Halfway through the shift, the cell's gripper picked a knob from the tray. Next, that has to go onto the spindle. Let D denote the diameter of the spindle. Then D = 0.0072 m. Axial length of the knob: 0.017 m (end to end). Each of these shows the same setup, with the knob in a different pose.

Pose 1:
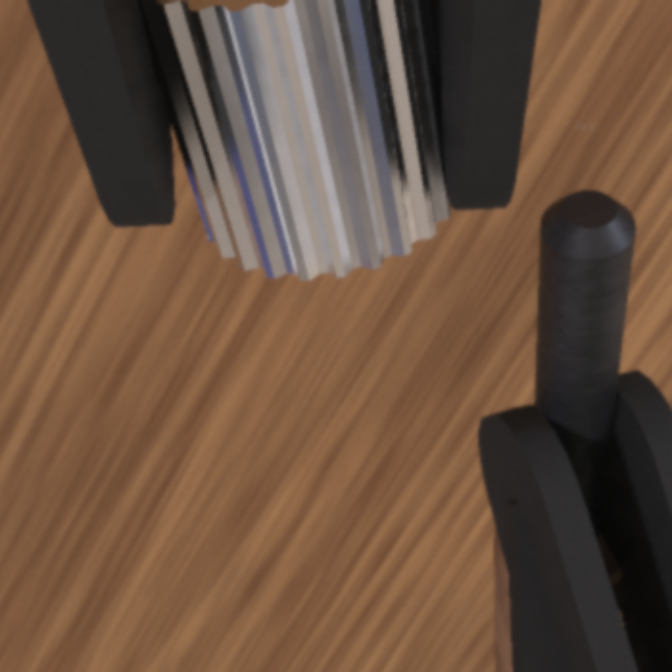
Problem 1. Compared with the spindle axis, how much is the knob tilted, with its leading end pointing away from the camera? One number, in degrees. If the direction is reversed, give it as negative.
-7.5
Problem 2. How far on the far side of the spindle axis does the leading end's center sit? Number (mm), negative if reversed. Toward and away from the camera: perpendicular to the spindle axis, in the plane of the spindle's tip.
-0.7
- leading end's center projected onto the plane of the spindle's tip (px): (334, 221)
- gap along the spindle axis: 1.6 mm

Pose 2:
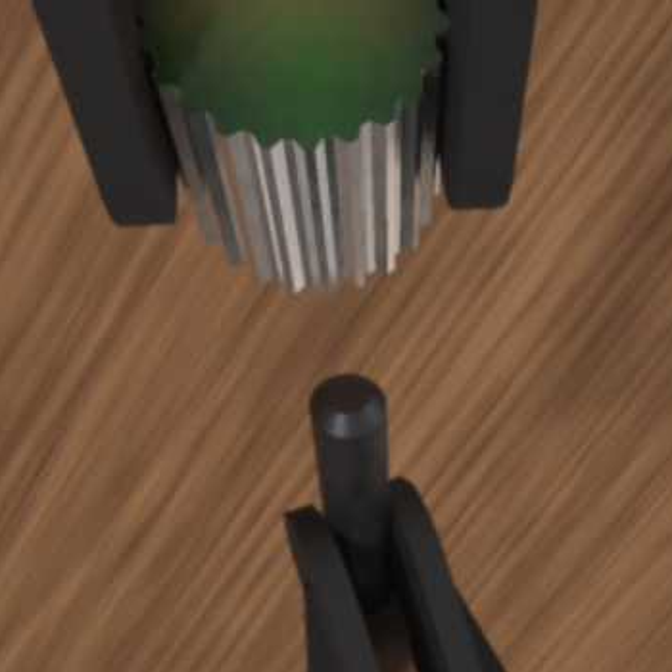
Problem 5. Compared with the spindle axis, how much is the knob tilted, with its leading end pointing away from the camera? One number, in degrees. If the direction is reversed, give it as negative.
14.3
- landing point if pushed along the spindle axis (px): (333, 396)
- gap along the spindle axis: 26.2 mm

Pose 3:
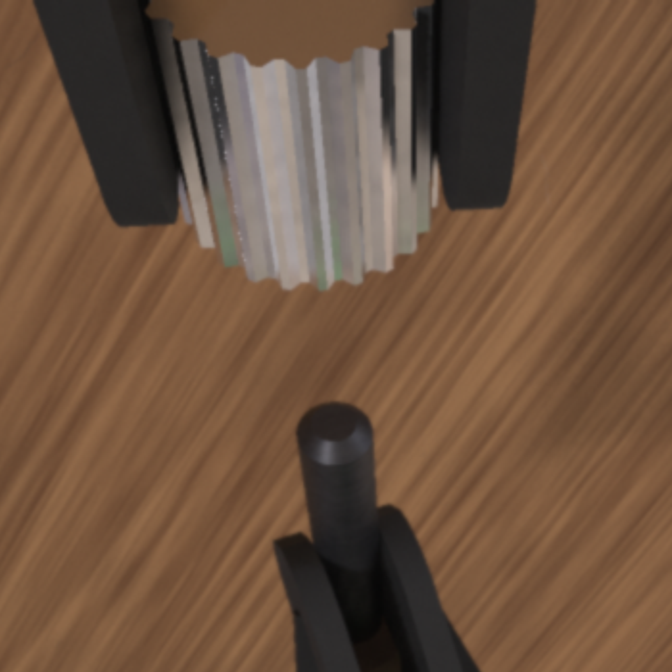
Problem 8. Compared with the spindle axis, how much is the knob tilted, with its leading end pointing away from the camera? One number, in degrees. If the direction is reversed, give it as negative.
0.0
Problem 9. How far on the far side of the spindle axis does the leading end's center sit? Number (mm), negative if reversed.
0.0
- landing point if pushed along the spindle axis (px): (333, 423)
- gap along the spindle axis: 27.4 mm
